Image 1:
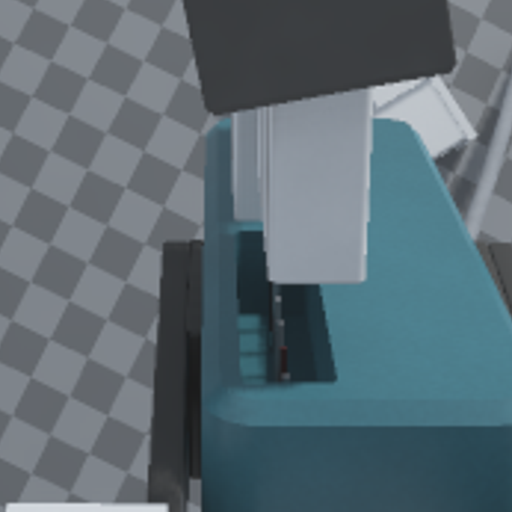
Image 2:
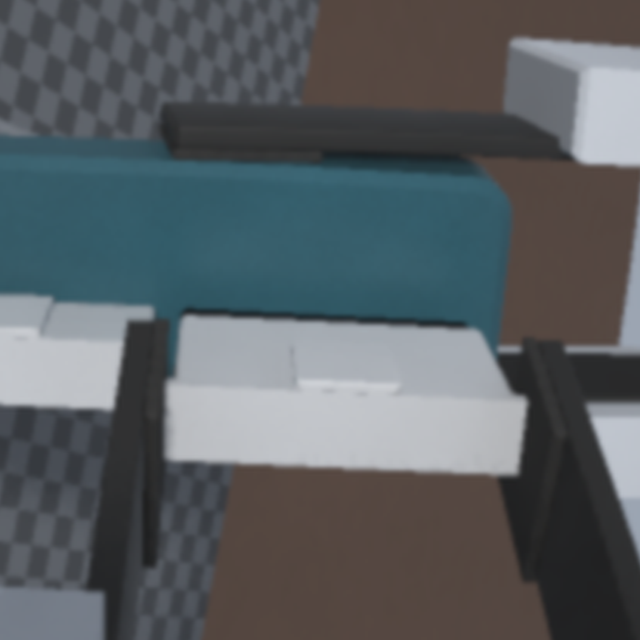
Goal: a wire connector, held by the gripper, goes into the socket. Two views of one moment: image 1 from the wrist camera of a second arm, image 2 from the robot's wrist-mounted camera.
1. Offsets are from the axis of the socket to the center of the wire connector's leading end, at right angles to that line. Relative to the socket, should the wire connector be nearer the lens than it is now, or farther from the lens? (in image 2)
Farther
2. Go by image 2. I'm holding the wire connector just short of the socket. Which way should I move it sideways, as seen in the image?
Left.
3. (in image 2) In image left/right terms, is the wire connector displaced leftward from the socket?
No
